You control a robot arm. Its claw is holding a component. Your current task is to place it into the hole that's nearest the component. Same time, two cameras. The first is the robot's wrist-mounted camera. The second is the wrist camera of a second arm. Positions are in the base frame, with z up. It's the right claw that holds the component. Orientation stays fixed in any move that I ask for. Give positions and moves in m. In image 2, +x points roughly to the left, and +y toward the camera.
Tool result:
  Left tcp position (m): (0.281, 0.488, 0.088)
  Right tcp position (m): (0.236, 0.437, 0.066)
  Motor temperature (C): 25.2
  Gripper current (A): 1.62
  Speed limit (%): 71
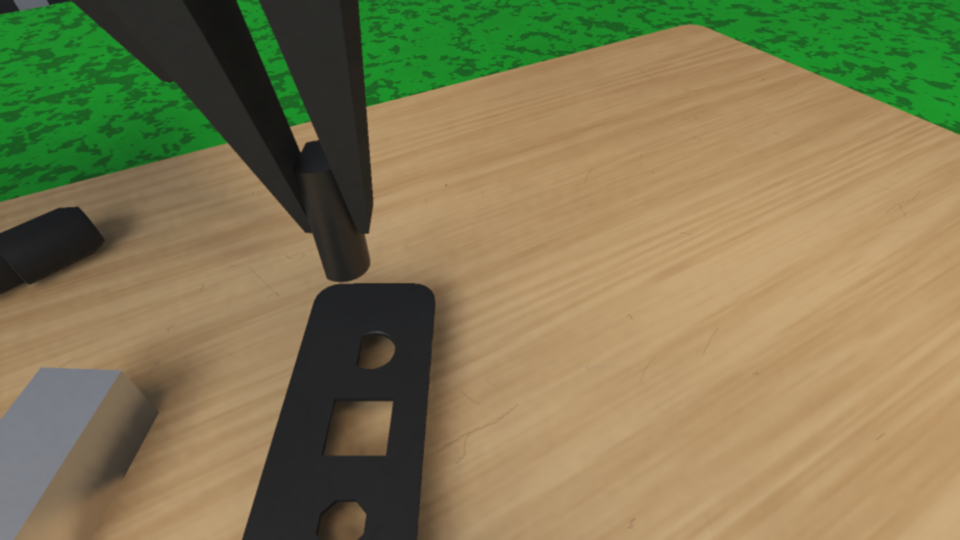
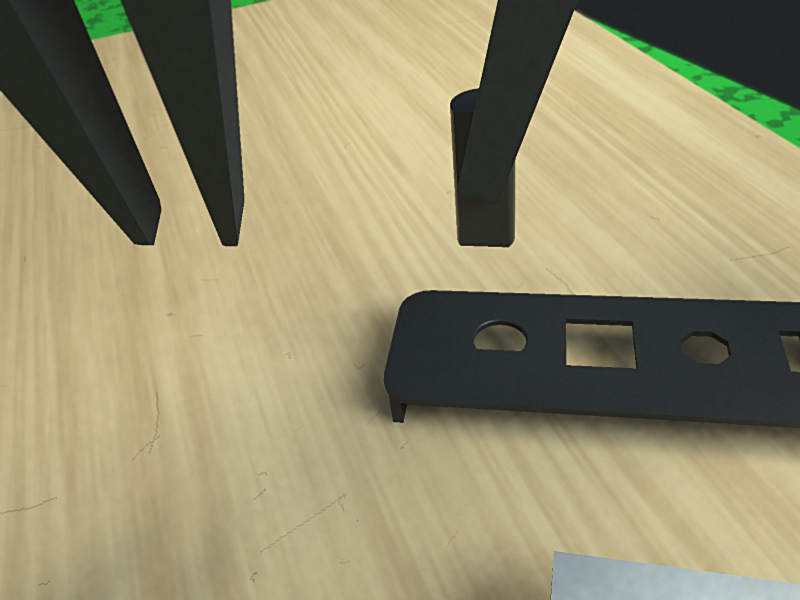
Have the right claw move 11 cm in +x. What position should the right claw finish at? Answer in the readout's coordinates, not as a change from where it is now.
(0.346, 0.437, 0.066)

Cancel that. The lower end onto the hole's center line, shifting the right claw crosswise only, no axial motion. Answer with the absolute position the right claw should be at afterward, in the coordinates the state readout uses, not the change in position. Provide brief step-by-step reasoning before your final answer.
Now at (0.236, 0.437, 0.066)
Move by (-0.003, -0.002, 0.000)
x: 0.236 - 0.003 = 0.233
y: 0.437 - 0.002 = 0.435
z: 0.066 + 0.000 = 0.066
So: (0.233, 0.435, 0.066)
